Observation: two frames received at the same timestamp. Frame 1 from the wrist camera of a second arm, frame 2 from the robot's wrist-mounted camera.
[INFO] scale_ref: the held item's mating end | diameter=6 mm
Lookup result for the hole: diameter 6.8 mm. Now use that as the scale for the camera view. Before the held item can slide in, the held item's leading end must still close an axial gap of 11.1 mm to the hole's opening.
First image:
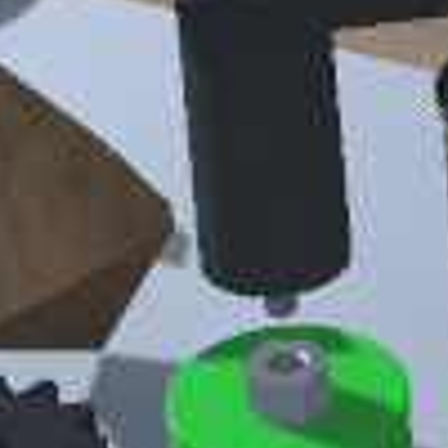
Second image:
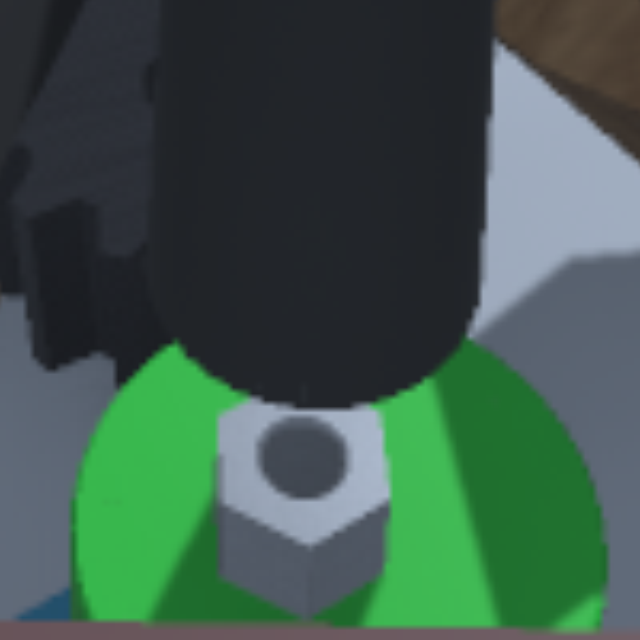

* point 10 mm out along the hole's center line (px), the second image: x=307, y=369
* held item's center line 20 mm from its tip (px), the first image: x=271, y=208
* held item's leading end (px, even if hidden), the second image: x=307, y=359
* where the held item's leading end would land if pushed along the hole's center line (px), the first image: x=285, y=361
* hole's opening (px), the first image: x=285, y=361
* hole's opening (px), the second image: x=302, y=457
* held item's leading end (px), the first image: x=280, y=309
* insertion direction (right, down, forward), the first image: [0.07, 0.83, 0.55]
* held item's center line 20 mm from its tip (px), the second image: x=318, y=172
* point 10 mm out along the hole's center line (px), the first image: x=281, y=314
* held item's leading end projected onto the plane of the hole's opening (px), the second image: x=302, y=457
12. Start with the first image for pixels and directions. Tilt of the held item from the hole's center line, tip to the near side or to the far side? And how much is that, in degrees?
0.0°
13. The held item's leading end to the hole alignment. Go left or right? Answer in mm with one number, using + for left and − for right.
0
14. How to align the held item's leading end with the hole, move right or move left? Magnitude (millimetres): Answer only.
0 mm
